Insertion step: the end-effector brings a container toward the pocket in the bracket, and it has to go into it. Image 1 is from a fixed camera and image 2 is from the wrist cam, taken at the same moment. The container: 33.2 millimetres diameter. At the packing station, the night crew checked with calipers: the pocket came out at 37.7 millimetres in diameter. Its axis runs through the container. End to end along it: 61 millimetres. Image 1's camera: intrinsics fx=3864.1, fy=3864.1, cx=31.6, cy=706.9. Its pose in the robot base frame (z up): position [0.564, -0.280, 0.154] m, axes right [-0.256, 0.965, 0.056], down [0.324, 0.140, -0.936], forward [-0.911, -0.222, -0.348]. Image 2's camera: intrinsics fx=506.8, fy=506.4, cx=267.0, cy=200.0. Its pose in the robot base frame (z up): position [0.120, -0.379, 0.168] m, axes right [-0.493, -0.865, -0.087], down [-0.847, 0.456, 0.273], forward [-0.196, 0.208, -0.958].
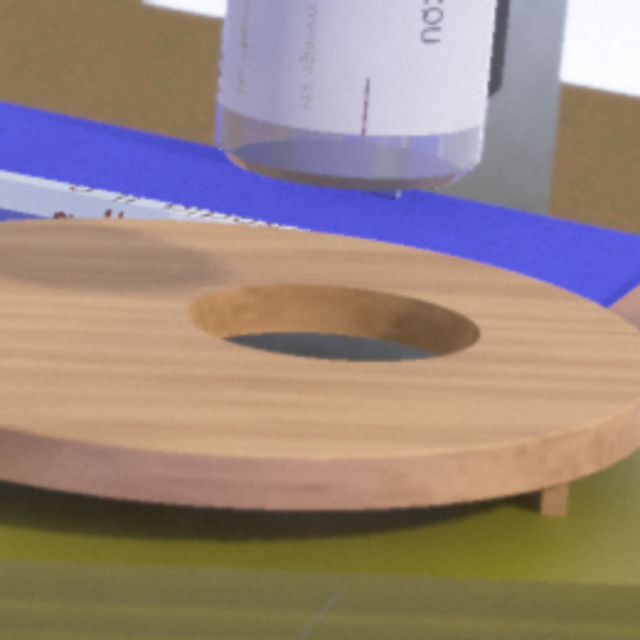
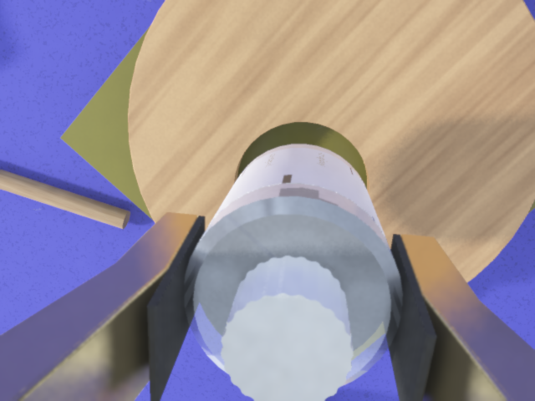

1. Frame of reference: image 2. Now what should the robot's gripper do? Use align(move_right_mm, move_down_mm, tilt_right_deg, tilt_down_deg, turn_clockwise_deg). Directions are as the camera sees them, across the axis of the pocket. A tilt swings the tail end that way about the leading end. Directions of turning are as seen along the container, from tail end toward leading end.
align(-0.1, 0.0, 0, 0, 0)
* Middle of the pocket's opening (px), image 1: (333, 321)
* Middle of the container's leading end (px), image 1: (345, 164)
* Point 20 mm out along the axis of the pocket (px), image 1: (346, 167)
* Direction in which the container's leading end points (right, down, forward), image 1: [-0.06, 0.94, 0.35]
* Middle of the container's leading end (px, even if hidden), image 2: (299, 211)
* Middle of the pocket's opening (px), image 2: (301, 189)
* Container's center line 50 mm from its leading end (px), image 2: (290, 312)
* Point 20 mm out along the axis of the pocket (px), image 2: (299, 210)
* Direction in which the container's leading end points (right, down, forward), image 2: [0.09, -0.27, 0.96]
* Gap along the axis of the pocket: 20.3 mm
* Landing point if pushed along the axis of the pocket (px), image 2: (301, 189)
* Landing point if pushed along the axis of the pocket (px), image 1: (332, 321)

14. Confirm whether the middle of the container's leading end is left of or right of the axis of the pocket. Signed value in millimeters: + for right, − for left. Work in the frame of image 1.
-0.1
